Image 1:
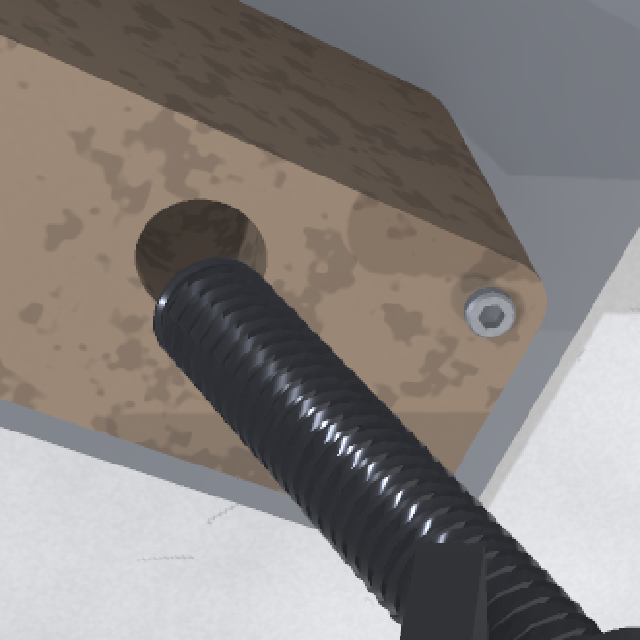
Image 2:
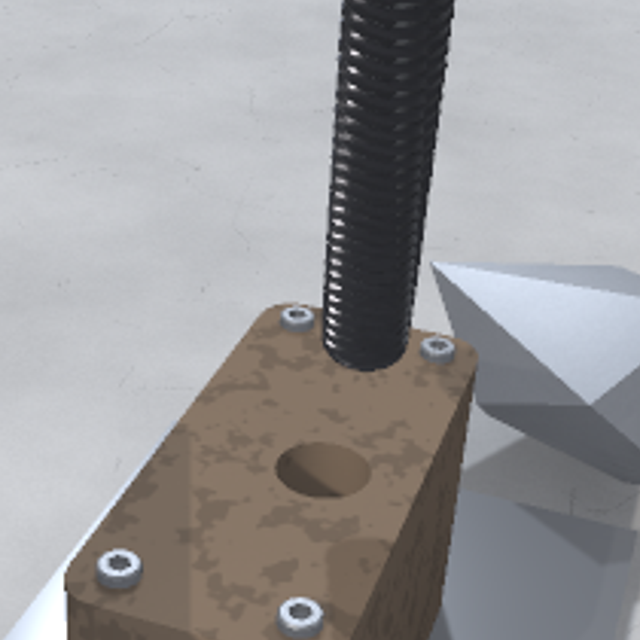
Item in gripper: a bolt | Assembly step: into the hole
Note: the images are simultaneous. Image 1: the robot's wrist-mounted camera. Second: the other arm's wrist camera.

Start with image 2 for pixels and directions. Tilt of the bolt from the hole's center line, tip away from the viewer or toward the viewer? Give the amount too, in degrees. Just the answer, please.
Away, 19°
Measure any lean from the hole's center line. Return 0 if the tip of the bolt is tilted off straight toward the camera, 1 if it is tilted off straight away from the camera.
1
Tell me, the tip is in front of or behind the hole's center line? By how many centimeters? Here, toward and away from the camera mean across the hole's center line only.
Behind, 0.17 cm
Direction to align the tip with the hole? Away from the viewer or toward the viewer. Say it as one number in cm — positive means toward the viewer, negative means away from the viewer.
+0.17
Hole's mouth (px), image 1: (201, 259)
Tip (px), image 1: (209, 309)
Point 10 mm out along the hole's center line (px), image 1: (214, 310)
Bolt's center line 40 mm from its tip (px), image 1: (464, 591)
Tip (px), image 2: (364, 340)
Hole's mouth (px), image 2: (323, 469)
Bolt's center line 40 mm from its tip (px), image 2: (393, 44)
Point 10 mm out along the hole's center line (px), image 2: (328, 398)
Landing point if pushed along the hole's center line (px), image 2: (352, 464)
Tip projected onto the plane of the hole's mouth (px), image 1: (188, 220)
